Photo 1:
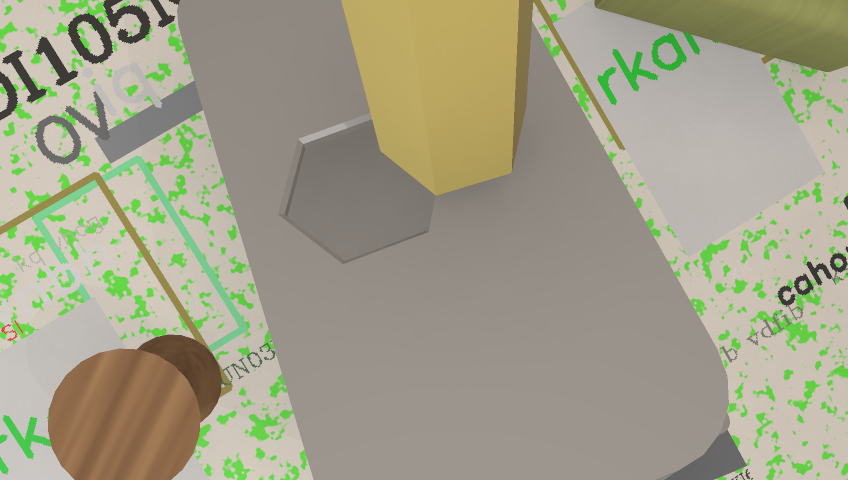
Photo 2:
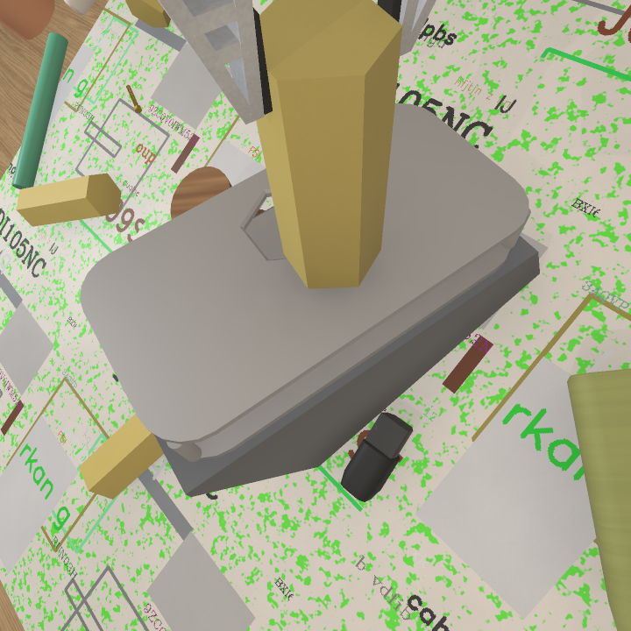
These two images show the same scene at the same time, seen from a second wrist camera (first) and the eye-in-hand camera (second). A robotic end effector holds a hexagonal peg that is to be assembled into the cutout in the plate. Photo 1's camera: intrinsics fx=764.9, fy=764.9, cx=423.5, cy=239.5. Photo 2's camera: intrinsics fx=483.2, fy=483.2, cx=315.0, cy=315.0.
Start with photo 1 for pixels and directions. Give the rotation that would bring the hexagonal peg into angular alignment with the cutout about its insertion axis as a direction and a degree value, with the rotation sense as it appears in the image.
anticlockwise 4 deg

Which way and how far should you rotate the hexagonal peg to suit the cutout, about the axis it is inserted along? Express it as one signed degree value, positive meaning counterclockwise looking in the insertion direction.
+4°

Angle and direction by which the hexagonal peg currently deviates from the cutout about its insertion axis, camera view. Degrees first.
4° clockwise

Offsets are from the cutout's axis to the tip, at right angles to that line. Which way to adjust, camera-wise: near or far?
Near.

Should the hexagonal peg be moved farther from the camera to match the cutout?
No

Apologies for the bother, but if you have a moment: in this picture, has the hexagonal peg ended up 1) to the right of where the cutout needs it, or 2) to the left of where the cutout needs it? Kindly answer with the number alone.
1

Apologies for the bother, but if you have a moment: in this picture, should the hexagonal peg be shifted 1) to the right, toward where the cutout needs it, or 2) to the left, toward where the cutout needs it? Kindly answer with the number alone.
2

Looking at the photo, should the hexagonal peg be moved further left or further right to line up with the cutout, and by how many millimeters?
Further left, 21 mm
